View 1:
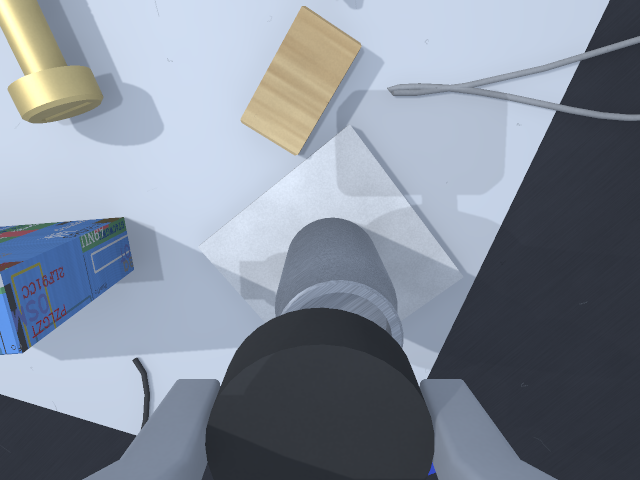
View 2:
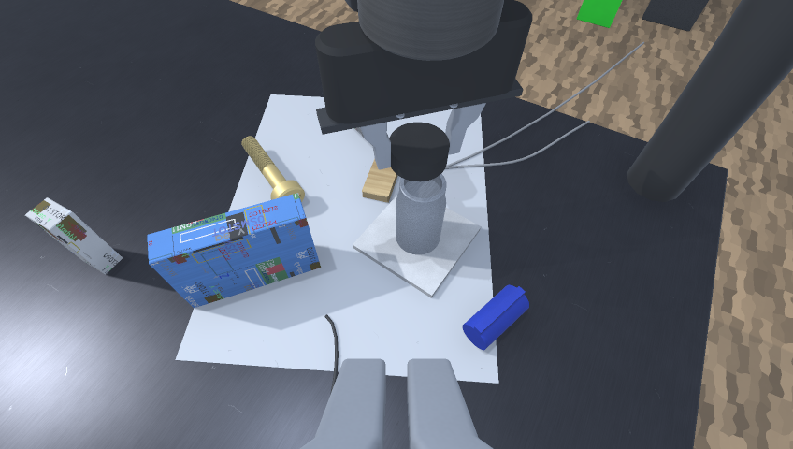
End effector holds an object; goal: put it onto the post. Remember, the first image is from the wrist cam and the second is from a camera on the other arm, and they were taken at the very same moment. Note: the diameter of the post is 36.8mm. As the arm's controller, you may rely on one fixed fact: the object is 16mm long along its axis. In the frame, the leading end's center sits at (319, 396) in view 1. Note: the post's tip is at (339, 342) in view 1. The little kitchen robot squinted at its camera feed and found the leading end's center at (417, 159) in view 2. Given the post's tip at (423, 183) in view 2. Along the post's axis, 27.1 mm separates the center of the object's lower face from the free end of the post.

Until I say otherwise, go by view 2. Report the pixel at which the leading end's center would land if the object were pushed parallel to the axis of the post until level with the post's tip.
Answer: (415, 183)
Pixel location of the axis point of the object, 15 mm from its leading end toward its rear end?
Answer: (419, 144)
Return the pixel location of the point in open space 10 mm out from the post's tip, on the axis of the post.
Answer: (423, 174)
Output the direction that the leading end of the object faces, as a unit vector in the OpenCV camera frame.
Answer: [-0.01, 0.56, 0.83]
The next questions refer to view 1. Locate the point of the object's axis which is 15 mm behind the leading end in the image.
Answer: (319, 444)
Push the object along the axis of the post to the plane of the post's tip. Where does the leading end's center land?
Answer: (319, 338)
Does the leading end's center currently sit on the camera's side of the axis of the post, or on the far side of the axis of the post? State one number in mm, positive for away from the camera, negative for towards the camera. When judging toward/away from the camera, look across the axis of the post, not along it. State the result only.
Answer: -1.5
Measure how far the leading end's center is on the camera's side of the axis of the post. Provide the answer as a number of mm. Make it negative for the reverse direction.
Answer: 1.5
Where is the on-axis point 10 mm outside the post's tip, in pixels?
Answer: (340, 360)
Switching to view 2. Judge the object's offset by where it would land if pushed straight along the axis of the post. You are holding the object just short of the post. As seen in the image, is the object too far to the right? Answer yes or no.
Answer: No
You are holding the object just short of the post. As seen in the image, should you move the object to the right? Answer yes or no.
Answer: Yes
